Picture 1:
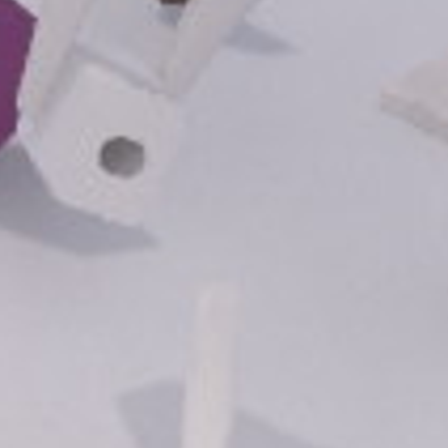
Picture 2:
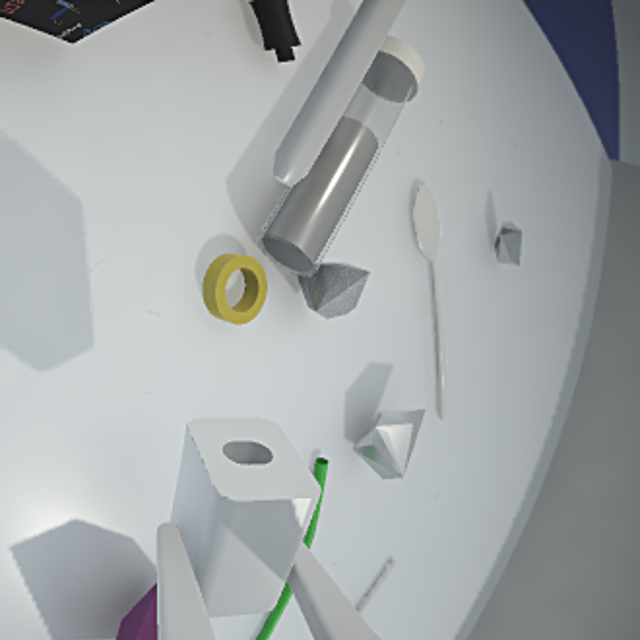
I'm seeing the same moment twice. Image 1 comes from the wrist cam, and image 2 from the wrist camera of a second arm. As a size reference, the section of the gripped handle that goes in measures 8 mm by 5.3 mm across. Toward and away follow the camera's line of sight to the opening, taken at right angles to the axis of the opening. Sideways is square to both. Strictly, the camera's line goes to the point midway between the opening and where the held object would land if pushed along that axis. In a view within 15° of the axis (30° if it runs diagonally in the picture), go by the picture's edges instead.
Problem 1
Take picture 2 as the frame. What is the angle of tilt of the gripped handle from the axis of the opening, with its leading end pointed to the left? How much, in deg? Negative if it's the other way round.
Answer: 23.2

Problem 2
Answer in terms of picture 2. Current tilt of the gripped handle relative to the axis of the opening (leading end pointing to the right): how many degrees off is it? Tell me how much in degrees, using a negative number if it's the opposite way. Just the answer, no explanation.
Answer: -23.2

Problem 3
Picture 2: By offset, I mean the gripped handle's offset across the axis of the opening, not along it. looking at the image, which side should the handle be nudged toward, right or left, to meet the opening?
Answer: right

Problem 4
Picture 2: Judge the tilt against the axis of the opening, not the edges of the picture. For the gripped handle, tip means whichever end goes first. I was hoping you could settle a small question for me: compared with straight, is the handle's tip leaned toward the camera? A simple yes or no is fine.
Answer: Yes

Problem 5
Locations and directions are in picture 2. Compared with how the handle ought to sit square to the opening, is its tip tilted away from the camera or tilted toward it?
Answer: Toward it

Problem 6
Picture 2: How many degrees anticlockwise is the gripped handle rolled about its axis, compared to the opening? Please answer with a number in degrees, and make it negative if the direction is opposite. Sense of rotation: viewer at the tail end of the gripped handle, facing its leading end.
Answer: 16.9

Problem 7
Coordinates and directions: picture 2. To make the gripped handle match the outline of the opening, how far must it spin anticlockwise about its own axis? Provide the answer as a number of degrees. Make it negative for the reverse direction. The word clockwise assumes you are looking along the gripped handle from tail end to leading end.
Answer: -16.9
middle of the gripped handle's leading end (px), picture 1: [221, 293]
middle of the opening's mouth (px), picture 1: [122, 157]
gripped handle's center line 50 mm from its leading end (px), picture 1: [210, 395]
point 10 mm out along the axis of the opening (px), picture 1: [135, 174]
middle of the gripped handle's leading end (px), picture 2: [281, 180]
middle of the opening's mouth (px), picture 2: [247, 452]
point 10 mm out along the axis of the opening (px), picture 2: [256, 415]
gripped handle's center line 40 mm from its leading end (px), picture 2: [370, 27]
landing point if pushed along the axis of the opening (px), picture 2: [236, 448]
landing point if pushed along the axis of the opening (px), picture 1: [127, 167]
